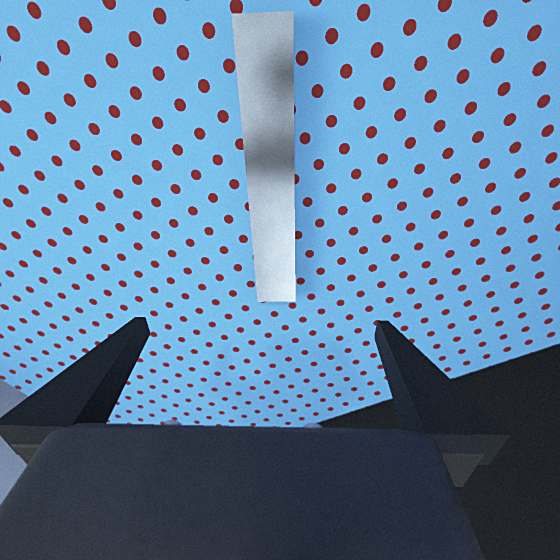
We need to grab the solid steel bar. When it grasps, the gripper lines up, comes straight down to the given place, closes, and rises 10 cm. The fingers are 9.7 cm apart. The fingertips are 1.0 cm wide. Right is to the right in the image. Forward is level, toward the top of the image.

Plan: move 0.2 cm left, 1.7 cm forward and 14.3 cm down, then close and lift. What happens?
It's held firmly, and lifts cleanly.

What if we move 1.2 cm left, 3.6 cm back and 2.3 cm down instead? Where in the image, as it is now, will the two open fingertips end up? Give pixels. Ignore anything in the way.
[157, 346] and [332, 348]

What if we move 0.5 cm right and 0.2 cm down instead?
[161, 322] and [386, 325]
